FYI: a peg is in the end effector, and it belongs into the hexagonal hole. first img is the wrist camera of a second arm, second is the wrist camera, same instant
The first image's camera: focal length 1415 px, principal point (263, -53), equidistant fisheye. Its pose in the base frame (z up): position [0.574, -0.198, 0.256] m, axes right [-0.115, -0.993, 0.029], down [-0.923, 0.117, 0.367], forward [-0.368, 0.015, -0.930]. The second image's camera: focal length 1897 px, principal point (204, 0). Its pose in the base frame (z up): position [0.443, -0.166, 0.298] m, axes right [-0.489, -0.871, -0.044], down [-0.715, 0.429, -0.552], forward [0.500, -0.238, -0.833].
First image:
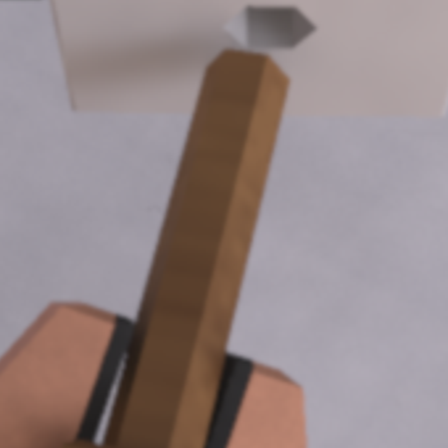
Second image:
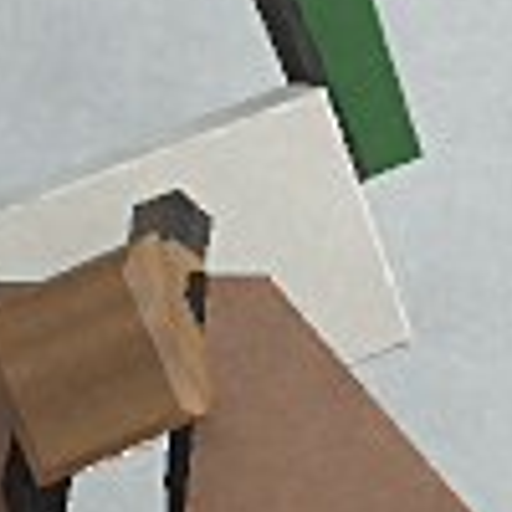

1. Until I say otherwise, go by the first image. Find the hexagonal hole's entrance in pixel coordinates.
(270, 27)
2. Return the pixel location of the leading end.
(248, 73)
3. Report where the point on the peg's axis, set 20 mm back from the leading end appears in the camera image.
(200, 256)
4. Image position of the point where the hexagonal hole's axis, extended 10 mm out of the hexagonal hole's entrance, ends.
(270, 123)
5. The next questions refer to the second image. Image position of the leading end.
(166, 280)
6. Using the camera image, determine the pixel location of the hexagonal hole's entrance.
(169, 234)
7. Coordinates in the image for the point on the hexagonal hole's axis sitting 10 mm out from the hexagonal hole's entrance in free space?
(185, 246)
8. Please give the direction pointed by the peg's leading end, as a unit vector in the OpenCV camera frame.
[0.07, 0.05, 1.00]
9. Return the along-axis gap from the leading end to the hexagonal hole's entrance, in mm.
3.0 mm
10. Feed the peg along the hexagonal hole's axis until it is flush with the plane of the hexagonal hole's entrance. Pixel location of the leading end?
(162, 276)
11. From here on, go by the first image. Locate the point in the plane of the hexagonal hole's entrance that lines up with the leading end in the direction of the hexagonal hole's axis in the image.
(248, 45)
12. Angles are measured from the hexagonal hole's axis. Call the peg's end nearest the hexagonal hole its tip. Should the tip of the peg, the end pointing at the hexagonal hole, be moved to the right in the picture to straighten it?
No
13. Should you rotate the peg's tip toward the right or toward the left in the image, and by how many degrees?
Toward the left, 11°
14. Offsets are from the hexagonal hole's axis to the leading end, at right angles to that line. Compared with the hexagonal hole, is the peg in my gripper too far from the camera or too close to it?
It's too far from the camera.
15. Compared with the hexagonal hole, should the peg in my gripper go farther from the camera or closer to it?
It should go closer to the camera.
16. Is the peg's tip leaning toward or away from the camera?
It's leaning away from the camera.
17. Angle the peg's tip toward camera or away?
toward
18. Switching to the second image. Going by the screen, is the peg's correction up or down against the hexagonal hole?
The correction is up on the screen.
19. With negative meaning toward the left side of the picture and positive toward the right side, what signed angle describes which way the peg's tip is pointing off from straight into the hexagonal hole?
+13°
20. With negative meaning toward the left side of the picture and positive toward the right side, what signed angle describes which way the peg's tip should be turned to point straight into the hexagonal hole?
-13°
